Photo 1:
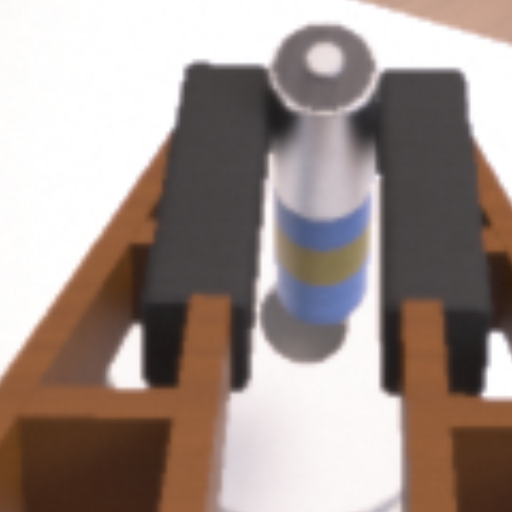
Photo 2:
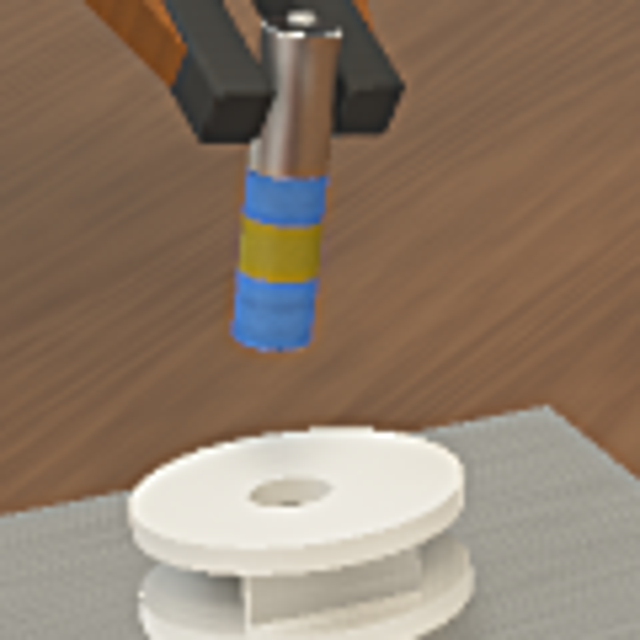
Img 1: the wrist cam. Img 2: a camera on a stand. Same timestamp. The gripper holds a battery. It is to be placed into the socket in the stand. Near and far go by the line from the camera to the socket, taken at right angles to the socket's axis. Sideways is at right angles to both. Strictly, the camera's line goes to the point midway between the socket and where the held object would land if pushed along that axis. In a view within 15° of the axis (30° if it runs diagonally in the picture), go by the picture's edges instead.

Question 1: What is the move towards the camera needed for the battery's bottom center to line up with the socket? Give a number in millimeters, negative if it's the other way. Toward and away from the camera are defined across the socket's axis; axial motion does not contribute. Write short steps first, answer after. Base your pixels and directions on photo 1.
Photo 1: bottom at [321, 280], socket at [304, 317]
Photo 2: bottom at [271, 339], socket at [290, 492]
Let g be the gap along the axis, d the offset away from photo 1's camera, and s the offset to the right in photo 1
s ≈ 0.1 mm
In photo 1 it looks 4.2 mm out along the axis: 0.37 g + 0.93 d = 4.2
In photo 2 it looks 20.7 mm out along the axis: 0.94 g - 0.35 d - 0.03 s = 20.7
Solving: g = 20.6 mm, d = -3.7 mm
=> -3.7
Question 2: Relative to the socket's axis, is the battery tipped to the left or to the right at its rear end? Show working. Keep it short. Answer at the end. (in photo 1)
Bottom at [321, 280]
30 mm back along its center line: [323, 142]
If it were straight, that would be at [372, 166]
The difference has a component of 54.4 px to the left
At about 10.2 px/mm, that's 54.4 / 10.2 = 5.3 mm
Its rear end leans asin(5.3 / 30) = 10° that way, so its bottom points to the right
=> left
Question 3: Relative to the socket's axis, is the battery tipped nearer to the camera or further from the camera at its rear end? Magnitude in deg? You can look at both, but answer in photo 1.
1° further
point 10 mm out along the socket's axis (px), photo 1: [318, 286]
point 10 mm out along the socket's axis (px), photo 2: [283, 423]
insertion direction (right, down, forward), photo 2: [0.02, 0.95, 0.30]
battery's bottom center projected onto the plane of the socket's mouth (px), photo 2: [285, 483]
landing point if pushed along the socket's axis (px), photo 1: [293, 345]
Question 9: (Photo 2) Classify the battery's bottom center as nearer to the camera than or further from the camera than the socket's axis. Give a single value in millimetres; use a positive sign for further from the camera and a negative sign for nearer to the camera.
3.7
